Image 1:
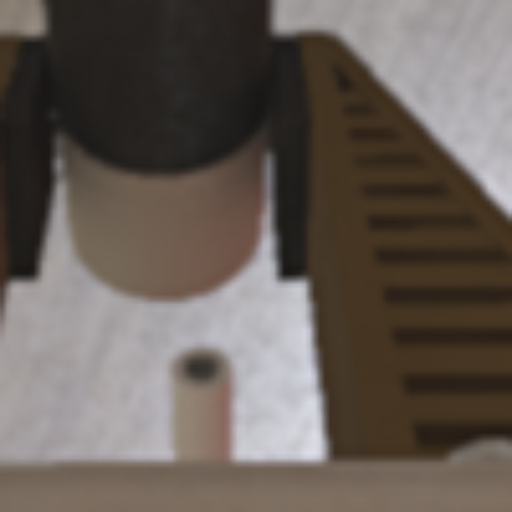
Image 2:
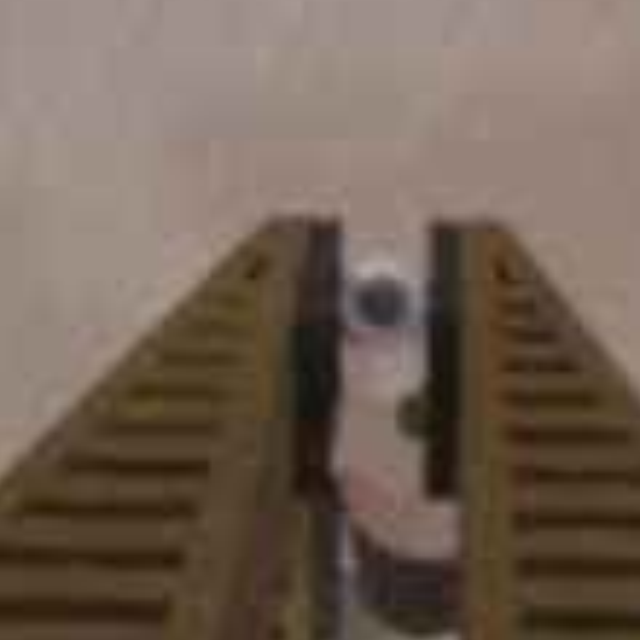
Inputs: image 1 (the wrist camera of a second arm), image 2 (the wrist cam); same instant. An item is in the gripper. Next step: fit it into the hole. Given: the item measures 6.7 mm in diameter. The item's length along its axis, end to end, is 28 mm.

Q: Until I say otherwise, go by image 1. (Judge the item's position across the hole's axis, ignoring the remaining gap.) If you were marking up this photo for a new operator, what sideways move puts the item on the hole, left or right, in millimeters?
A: Left, 3.3 mm

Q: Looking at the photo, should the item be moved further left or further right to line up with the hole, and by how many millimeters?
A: Further left, 3.3 mm

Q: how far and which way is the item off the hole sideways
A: 3.3 mm right

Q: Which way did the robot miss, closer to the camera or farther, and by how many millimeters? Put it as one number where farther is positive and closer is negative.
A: -4.1 mm

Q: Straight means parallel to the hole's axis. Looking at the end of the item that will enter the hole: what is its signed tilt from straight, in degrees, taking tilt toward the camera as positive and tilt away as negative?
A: -15°
